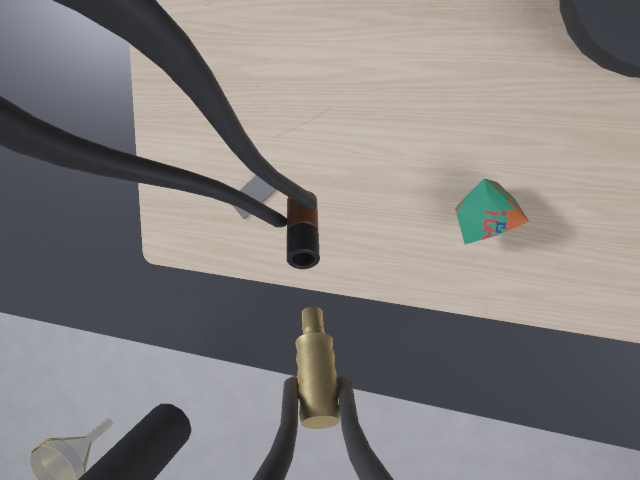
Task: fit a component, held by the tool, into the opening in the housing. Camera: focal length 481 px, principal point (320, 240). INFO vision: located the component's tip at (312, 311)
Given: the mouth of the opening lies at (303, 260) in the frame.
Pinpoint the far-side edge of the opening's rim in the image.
(303, 266)
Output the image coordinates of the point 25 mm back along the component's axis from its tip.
(319, 404)
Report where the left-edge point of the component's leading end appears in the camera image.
(301, 312)
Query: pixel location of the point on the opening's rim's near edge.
(302, 253)
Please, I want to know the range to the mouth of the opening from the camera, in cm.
13.6 cm
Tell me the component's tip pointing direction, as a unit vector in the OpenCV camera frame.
[-0.08, -0.77, 0.63]
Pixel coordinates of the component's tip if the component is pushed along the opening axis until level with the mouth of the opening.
(310, 265)
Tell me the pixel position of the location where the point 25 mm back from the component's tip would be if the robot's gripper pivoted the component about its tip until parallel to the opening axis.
(314, 404)
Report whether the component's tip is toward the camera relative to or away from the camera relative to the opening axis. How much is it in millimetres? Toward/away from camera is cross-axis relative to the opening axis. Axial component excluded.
Away, 2.7 mm
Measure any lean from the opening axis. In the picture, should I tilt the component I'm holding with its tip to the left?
No
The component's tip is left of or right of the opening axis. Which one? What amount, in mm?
Right, 2.1 mm
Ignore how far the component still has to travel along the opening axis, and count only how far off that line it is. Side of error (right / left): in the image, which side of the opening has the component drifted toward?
Right
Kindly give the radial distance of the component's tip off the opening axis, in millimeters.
3.4 mm
